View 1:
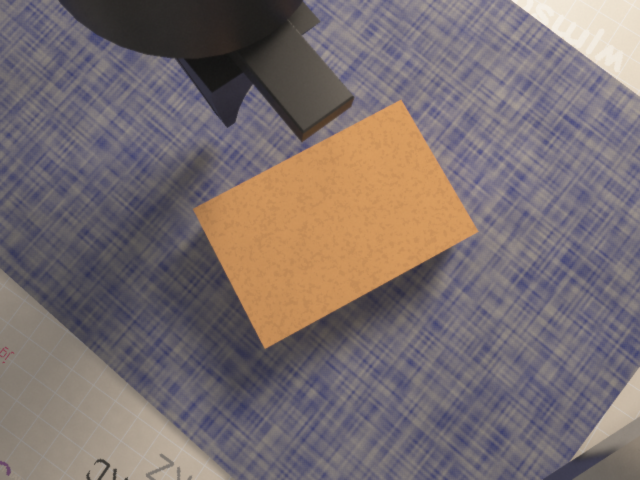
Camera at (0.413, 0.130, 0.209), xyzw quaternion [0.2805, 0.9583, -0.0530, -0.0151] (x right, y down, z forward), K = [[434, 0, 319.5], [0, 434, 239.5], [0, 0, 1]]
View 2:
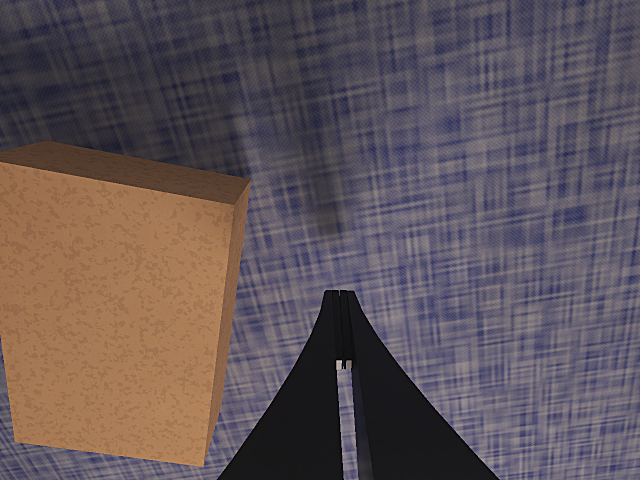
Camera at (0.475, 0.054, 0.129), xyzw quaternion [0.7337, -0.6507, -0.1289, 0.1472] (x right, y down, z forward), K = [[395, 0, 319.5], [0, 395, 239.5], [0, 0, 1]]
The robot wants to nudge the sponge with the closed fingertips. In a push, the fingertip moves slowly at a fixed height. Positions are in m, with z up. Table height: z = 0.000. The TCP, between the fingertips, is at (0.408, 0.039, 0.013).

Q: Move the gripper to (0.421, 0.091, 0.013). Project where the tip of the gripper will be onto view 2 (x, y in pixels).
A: (185, 244)

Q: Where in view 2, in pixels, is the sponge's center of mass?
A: (130, 313)

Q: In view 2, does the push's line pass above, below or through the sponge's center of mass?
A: Above it

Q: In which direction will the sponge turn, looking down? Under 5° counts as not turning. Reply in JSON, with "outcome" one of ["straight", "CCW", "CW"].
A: {"outcome": "CCW"}
